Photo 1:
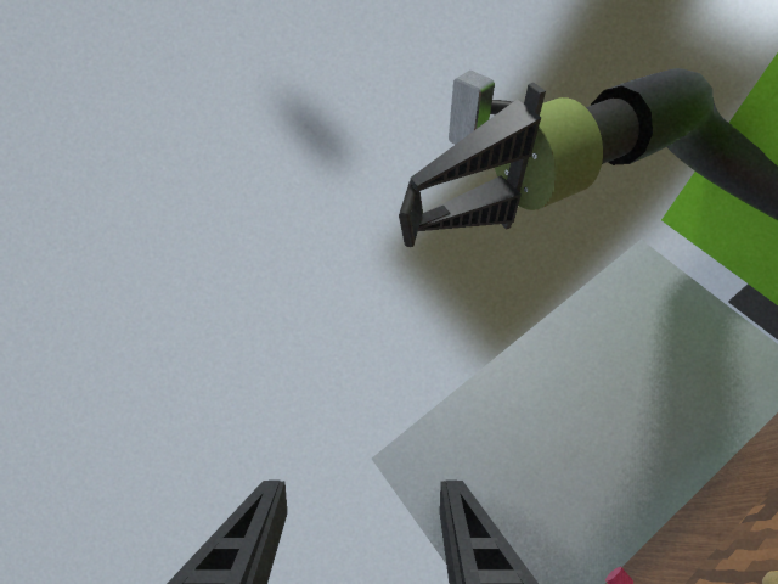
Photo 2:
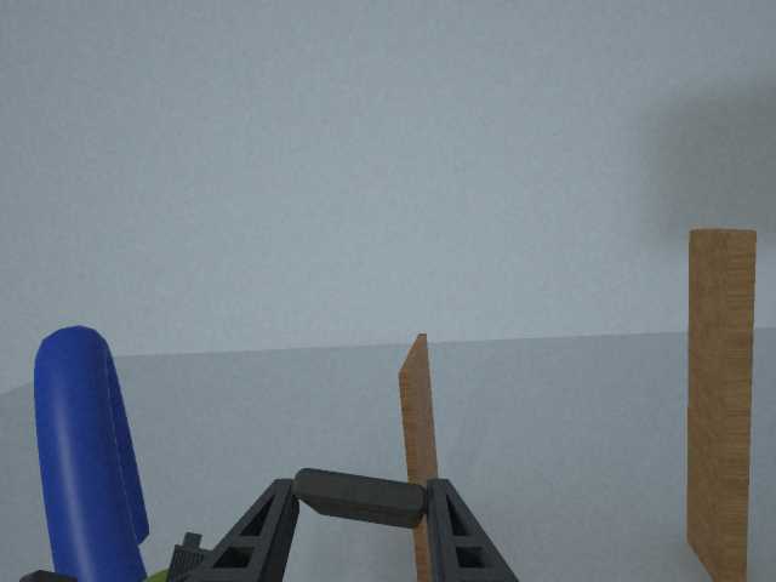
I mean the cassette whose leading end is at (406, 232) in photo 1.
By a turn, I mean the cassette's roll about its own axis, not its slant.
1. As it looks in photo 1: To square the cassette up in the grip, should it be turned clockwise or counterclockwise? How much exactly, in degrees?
clockwise, 8 deg
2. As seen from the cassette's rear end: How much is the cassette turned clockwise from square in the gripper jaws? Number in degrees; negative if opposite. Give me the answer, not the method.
8
